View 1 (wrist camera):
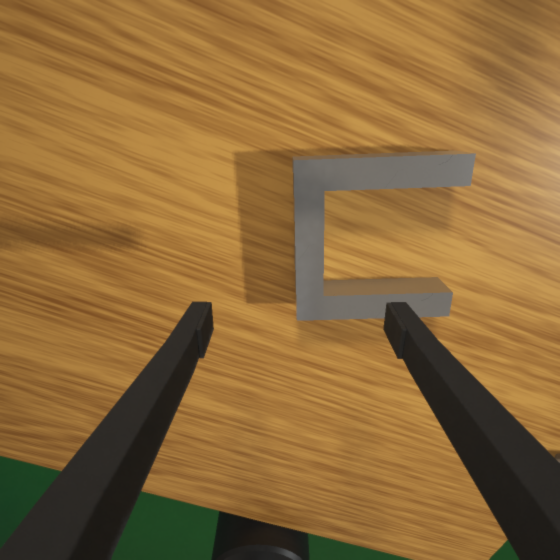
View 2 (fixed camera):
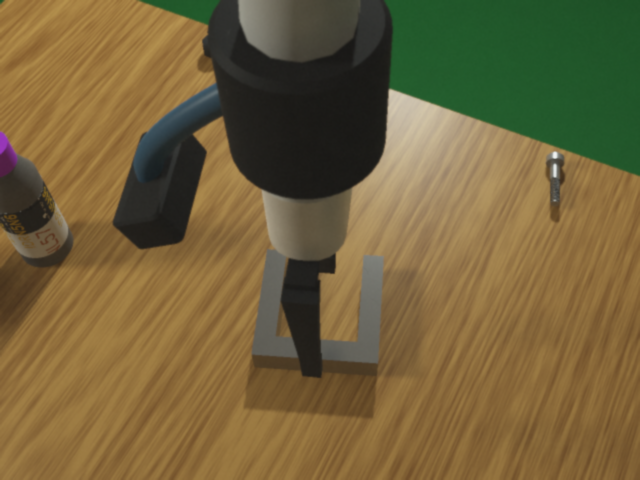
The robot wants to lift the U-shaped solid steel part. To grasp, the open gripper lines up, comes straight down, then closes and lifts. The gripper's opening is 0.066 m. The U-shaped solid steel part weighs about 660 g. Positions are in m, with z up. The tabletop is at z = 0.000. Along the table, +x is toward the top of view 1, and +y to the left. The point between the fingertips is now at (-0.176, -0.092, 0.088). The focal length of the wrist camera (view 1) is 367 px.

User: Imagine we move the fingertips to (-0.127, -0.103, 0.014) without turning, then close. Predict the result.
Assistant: A finger hits the U-shaped solid steel part on the way in.

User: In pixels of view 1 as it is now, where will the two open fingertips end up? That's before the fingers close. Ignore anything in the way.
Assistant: (251, 163) and (378, 163)
